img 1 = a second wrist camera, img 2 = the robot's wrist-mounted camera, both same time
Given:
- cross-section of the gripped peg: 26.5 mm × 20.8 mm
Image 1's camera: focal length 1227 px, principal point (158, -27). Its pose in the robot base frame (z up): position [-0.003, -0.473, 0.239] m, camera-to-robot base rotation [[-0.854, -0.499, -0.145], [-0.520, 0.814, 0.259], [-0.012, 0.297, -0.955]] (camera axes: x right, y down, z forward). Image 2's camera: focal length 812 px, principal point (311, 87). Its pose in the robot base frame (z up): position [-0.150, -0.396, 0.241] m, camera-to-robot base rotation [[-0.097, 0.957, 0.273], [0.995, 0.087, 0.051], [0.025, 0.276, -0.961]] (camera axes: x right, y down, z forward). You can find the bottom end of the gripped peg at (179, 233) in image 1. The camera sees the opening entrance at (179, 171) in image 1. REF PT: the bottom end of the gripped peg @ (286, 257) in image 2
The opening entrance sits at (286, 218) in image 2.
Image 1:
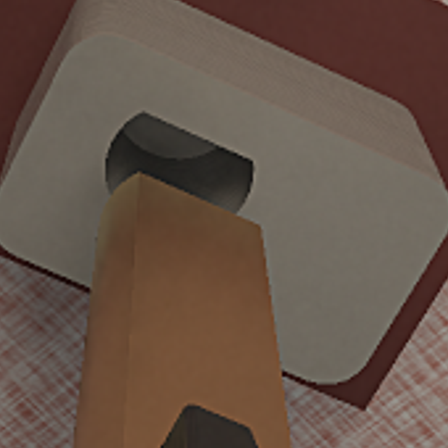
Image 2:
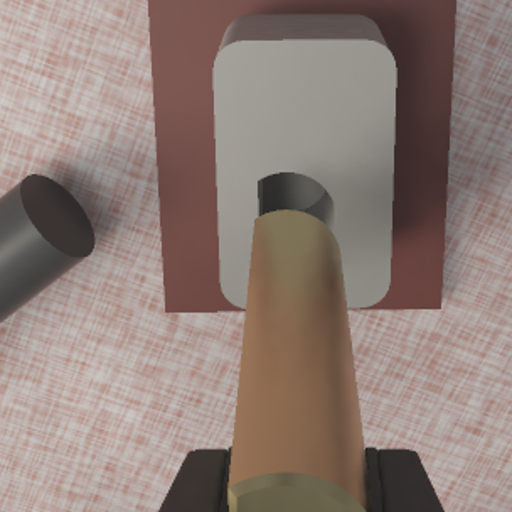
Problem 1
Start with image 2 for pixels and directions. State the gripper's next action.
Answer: It's lined up and straight, so push it straight in.
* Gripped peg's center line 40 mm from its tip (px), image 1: (181, 386)
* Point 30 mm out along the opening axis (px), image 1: (180, 258)
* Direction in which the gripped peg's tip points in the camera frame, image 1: [0.01, -0.30, 0.95]
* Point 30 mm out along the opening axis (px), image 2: (286, 273)
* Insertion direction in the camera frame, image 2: [-0.03, -0.28, 0.96]
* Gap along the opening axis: 22 mm
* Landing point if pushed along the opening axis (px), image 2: (286, 218)
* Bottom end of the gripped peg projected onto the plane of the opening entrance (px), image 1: (179, 171)
